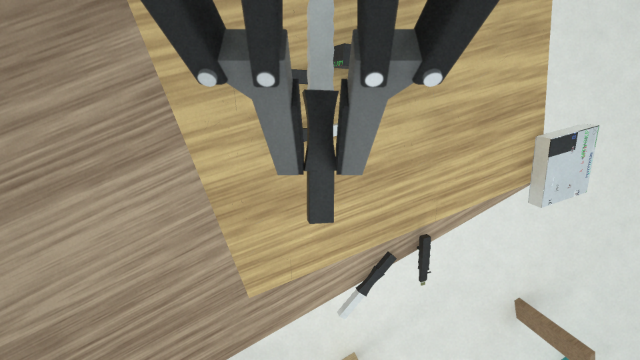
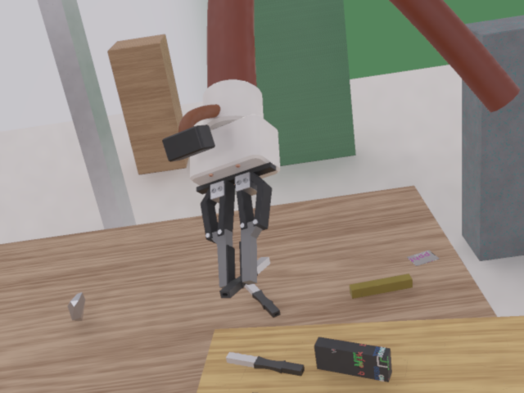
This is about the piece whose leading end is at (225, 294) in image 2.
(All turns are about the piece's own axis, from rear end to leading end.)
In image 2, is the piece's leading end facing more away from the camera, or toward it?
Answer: toward
